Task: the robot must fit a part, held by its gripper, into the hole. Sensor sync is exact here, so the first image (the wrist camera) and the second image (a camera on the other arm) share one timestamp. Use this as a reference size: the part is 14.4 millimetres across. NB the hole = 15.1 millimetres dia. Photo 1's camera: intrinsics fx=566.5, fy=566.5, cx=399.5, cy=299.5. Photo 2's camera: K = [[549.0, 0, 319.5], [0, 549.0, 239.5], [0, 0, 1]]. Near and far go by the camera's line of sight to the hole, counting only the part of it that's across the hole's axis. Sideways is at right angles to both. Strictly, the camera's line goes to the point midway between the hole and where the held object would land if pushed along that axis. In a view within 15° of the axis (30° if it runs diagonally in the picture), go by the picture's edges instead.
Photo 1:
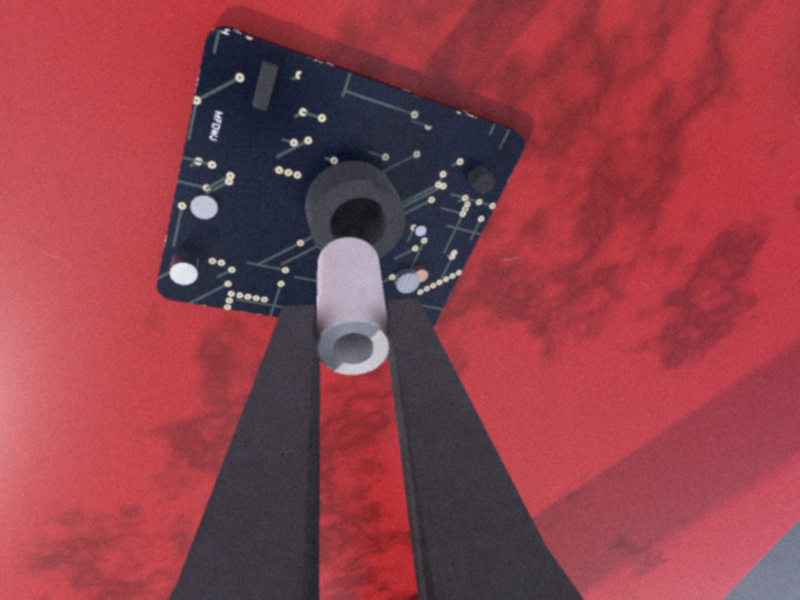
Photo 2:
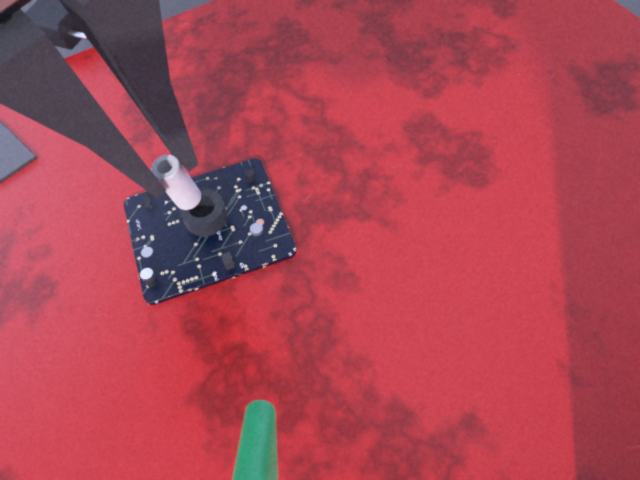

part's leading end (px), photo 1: [348, 263]
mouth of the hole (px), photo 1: [358, 224]
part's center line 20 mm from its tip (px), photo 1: [351, 315]
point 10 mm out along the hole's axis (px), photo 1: [366, 243]
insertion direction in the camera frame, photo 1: [-0.25, -0.58, 0.78]
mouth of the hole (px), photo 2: [201, 206]
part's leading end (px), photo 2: [188, 197]
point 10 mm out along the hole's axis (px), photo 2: [197, 196]
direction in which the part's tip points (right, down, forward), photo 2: [0.16, 0.43, 0.89]
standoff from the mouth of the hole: 15 mm
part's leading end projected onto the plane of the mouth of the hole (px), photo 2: [195, 213]
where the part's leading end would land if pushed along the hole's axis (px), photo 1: [338, 232]

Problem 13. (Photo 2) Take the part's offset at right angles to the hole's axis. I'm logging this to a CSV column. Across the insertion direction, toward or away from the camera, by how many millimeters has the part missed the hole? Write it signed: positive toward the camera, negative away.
3

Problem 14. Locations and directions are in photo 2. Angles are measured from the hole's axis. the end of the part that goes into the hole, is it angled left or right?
right

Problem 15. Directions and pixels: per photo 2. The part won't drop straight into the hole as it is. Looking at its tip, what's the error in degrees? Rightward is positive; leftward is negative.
+8°

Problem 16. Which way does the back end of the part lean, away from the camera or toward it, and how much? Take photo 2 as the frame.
Toward the camera, 2 degrees.

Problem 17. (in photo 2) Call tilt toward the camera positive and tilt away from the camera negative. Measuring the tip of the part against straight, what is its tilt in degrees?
-2°
